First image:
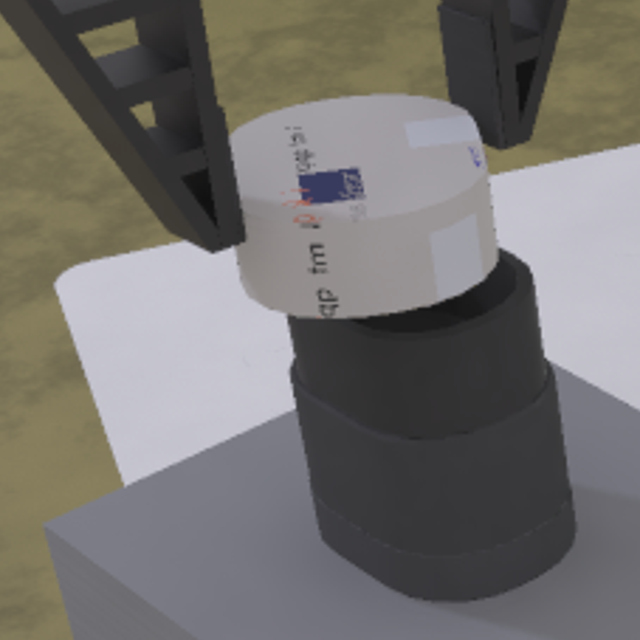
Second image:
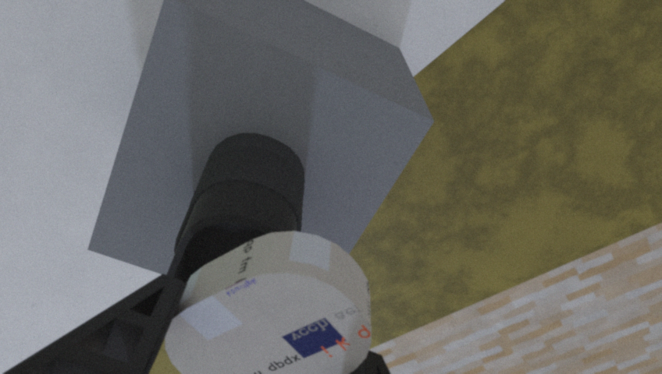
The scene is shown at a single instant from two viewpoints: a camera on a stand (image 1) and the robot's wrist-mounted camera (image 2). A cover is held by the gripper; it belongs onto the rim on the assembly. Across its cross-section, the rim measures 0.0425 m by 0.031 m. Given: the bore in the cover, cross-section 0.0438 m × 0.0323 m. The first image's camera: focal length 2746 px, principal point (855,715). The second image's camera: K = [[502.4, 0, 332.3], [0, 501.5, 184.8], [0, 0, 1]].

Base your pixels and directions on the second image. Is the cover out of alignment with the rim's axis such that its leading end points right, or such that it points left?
right

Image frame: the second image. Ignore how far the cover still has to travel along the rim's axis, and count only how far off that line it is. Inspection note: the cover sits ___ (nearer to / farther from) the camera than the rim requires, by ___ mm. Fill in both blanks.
Nearer to, 6.2 mm

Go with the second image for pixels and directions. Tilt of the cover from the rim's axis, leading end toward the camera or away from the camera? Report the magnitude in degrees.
toward, 2°

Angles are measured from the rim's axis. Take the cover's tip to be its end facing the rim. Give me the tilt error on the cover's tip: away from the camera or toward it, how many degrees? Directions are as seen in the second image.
Toward the camera, 2°

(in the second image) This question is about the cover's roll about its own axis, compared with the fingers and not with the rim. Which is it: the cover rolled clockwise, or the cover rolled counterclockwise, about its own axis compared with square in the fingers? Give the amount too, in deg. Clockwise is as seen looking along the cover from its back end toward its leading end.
clockwise, 30°

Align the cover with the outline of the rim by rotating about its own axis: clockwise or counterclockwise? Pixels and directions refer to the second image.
counterclockwise

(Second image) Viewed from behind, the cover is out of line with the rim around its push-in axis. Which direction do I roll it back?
Counterclockwise

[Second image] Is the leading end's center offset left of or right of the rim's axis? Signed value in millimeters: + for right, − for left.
13.1

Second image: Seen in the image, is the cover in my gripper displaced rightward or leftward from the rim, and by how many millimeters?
Rightward, 13.1 mm
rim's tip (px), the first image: (405,275)
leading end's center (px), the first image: (366,248)
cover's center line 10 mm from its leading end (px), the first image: (356,183)
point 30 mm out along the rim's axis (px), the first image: (375,92)
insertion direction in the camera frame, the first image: [0.05, 0.80, 0.60]
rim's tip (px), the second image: (228,277)
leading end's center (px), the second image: (275,299)
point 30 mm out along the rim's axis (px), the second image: (206,367)
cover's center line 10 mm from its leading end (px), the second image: (269,330)
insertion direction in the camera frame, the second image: [-0.02, -0.52, 0.86]
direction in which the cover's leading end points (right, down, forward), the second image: [0.05, -0.53, 0.84]
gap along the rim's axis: 12.3 mm
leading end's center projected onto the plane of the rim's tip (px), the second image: (278,267)
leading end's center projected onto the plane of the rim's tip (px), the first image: (379,322)

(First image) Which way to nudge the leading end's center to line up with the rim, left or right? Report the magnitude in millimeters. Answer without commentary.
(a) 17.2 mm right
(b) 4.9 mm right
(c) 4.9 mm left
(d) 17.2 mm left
b

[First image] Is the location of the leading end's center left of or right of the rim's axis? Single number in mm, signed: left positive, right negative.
4.9
